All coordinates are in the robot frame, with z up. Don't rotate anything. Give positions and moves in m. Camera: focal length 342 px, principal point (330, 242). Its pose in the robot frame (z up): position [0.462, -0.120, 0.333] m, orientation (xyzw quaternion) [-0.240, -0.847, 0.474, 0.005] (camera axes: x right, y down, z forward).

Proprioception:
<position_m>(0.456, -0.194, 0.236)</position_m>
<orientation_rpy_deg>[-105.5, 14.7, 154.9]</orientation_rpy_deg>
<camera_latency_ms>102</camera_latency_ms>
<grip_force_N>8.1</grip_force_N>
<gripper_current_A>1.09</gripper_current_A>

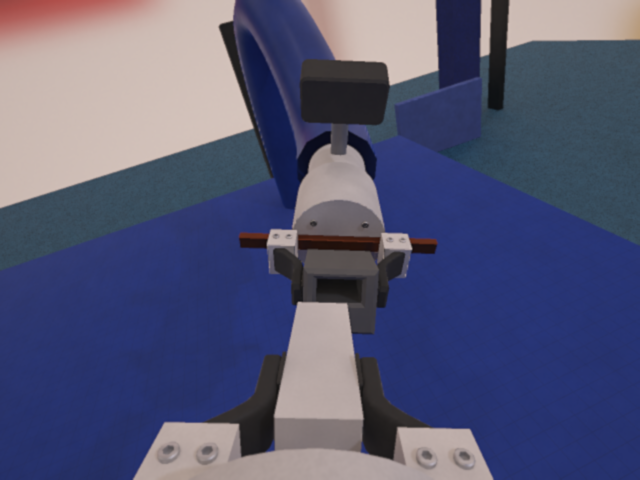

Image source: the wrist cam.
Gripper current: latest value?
1.09 A
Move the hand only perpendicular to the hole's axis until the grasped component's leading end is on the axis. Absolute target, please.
(0.448, -0.191, 0.234)
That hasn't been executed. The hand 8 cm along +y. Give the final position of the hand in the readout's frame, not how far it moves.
(0.456, -0.114, 0.236)
